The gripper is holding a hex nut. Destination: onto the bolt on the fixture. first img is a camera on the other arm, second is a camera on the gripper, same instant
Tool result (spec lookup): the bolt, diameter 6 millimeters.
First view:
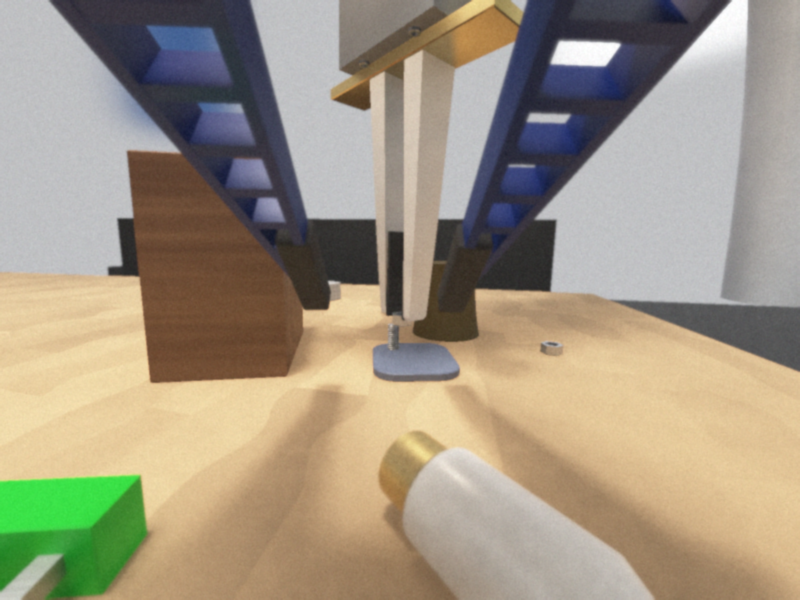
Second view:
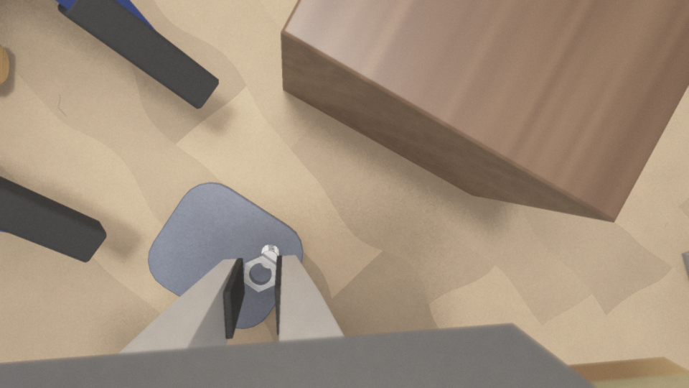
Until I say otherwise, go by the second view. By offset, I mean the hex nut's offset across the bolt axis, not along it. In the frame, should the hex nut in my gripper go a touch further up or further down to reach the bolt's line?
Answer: up
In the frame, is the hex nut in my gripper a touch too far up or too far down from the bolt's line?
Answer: down
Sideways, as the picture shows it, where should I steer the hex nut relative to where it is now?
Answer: Further right
